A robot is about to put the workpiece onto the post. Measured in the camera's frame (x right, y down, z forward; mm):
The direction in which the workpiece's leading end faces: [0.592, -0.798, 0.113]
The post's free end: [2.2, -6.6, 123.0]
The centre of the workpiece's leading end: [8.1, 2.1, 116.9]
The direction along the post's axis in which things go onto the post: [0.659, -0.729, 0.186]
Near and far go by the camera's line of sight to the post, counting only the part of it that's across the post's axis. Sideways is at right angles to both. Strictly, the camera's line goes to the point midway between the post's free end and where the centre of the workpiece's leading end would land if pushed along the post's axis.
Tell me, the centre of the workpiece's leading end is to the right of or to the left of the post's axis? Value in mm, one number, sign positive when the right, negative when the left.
10

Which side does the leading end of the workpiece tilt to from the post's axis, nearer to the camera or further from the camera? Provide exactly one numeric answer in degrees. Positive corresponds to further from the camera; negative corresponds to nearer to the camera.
-4

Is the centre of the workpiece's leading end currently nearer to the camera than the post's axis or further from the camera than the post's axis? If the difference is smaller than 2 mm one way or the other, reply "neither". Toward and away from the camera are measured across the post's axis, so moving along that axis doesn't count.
Nearer

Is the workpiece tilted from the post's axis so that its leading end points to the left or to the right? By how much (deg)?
Left, 5°
